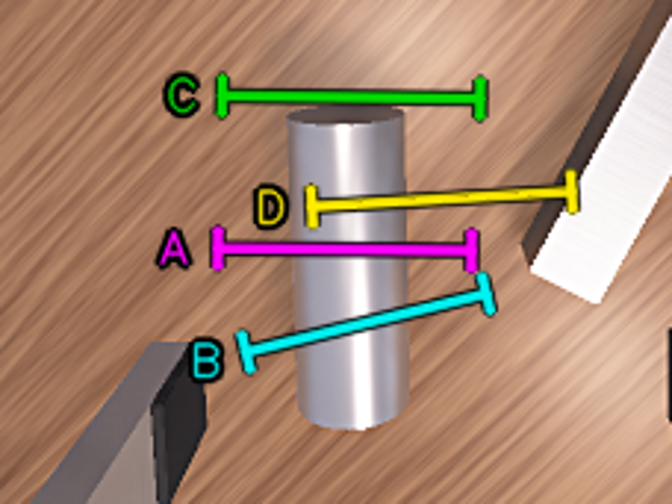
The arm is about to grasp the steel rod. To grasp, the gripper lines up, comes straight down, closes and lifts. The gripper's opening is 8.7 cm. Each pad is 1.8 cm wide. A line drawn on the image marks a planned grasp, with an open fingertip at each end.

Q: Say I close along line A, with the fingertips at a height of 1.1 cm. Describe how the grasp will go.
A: It's held firmly, and lifts cleanly.
